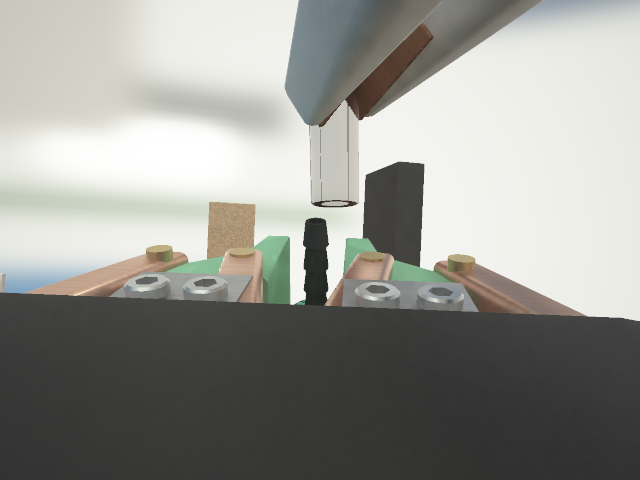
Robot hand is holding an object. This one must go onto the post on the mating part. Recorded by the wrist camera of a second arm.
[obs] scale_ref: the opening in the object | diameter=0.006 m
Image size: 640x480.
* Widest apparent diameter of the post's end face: 21 px
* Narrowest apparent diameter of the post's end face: 7 px
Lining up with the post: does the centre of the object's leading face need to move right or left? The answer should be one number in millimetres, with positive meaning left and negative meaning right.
4.1
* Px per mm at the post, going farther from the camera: 1.7
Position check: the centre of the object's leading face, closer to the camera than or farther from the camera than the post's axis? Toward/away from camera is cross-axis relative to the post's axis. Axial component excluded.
Farther
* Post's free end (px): (315, 221)
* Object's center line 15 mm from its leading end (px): (334, 132)
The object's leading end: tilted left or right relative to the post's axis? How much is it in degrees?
Right, 1.2°
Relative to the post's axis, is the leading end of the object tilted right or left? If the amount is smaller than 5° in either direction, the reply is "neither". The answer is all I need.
neither
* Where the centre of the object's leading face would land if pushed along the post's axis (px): (334, 213)
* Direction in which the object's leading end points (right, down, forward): [0.02, 0.97, 0.24]
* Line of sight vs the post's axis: 69.5°
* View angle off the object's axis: 80.6°
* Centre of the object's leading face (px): (334, 203)
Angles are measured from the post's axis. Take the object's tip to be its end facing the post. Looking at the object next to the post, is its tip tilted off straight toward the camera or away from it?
Its tip is tilted off toward the camera.
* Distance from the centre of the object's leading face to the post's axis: 6.3 mm
